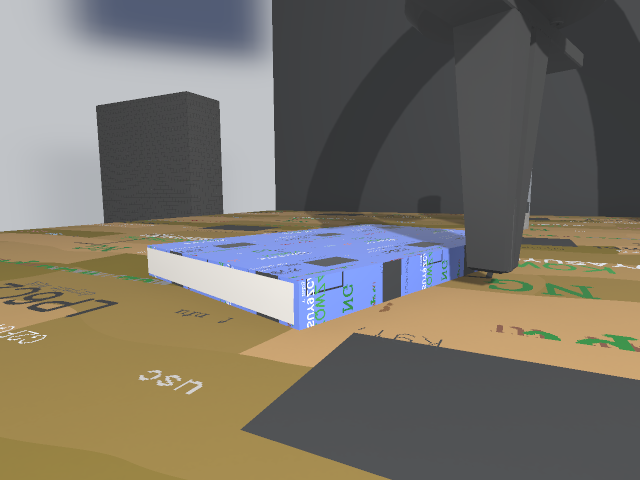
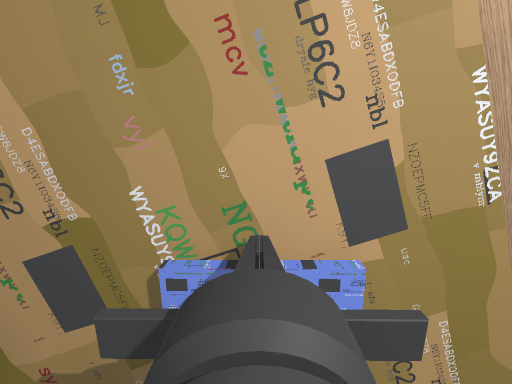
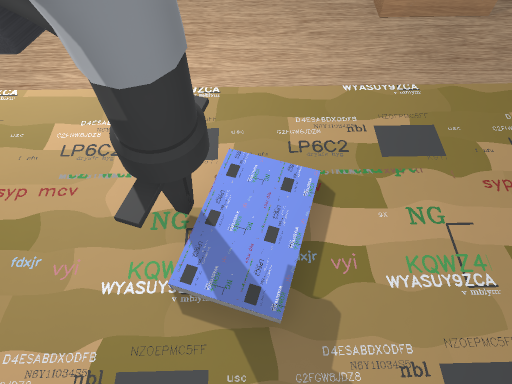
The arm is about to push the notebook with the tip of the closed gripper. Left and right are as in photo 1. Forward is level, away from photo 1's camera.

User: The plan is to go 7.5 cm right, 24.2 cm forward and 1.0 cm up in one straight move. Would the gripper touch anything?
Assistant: Yes.
